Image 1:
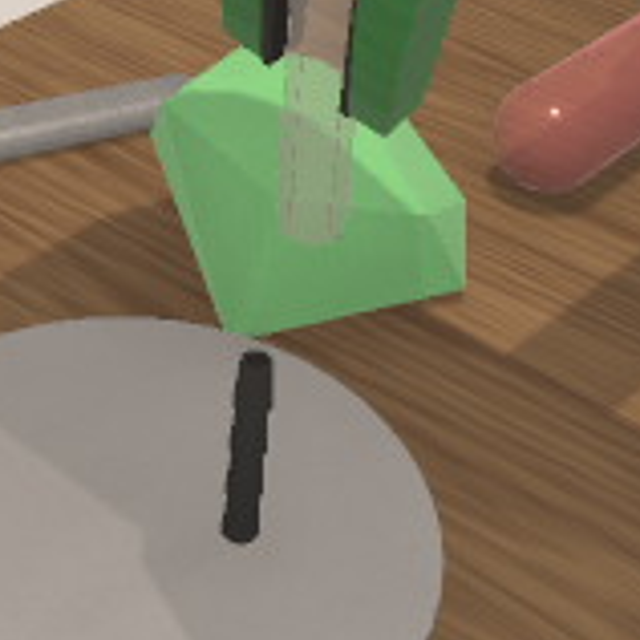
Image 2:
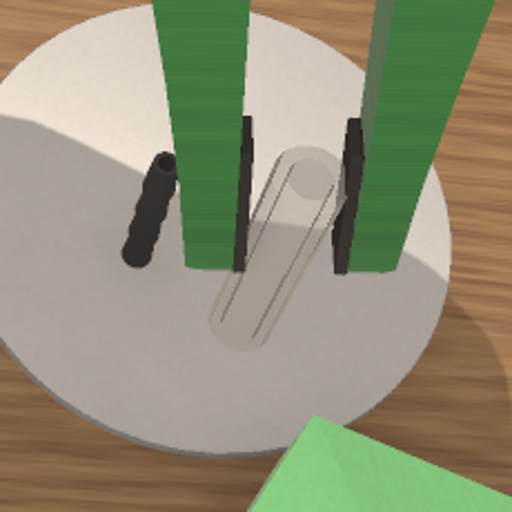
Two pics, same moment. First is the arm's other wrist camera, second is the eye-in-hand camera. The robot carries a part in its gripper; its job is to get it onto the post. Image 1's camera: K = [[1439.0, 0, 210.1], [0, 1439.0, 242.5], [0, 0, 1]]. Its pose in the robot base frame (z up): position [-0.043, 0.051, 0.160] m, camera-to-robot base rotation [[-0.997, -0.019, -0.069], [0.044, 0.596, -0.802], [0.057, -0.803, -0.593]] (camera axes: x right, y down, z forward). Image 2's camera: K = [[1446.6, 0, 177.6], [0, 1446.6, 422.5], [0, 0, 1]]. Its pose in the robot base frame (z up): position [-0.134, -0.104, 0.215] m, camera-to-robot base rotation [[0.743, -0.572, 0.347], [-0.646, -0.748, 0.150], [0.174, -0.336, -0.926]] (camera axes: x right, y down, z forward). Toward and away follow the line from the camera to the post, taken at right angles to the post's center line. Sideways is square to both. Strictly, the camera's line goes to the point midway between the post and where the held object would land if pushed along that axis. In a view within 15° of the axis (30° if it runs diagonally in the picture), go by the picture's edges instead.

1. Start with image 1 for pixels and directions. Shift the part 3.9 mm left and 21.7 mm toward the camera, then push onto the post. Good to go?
Not yet. Tilt the part's top 2.0° away from the camera, pivoting on its bottom. Then make that move, and slide it straight on.
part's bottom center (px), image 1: [309, 225]
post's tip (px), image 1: [256, 360]
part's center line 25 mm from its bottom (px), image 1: [326, 24]
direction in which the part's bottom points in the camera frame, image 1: [-0.02, 0.78, 0.62]
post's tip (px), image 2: [166, 163]
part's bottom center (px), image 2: [240, 322]
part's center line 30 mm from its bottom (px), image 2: [309, 182]
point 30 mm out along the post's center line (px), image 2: [217, 10]
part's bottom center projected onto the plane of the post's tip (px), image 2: [237, 327]
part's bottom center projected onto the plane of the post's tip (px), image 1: [308, 235]
